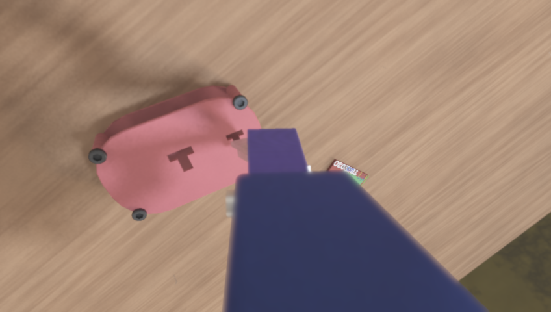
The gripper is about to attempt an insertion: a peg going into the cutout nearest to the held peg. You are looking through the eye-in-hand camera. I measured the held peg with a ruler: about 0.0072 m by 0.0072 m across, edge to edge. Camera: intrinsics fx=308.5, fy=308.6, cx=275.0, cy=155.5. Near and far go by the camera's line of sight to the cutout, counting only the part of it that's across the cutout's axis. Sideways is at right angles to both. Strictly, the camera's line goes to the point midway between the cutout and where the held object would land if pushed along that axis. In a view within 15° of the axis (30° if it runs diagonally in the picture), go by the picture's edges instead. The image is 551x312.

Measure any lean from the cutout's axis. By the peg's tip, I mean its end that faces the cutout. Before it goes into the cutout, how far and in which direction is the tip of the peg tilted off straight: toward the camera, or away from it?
8° away from the camera

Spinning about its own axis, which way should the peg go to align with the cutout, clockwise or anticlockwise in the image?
It should go anticlockwise.

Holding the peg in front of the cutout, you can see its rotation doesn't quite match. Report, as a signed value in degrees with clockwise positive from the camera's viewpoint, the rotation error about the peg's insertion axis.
+14 degrees

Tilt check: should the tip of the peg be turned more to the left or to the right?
right
